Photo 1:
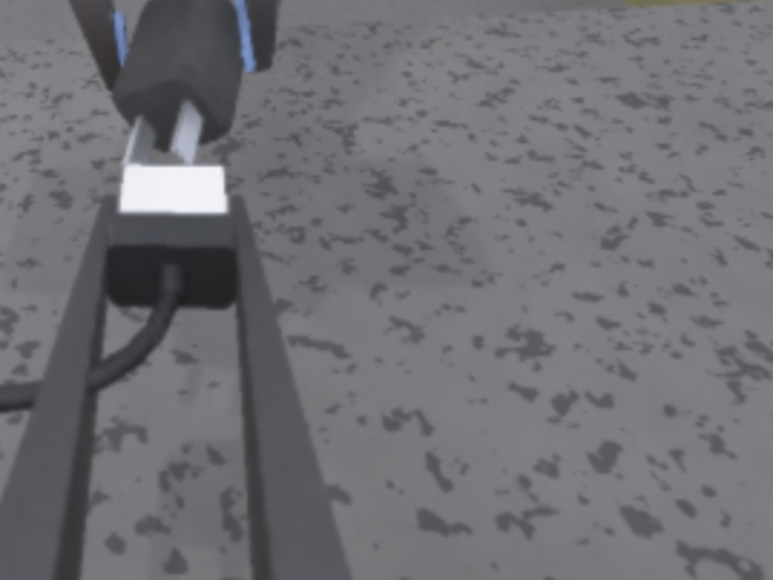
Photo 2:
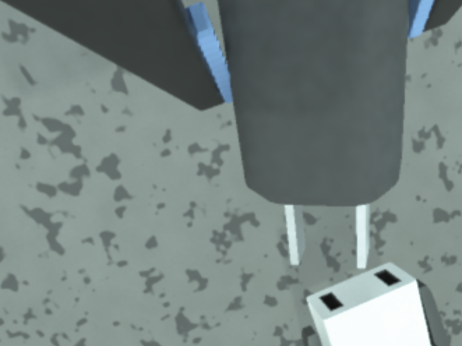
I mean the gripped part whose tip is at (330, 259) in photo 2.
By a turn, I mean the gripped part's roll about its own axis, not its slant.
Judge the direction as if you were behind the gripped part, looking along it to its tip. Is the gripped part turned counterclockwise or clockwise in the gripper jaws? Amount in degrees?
22 deg clockwise

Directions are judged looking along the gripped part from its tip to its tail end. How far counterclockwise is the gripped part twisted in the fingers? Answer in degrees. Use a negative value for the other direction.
22

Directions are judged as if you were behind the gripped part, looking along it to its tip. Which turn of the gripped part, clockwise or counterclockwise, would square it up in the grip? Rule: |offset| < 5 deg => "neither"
Counterclockwise

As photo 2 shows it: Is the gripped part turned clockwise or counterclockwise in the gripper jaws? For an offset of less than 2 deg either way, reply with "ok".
Clockwise
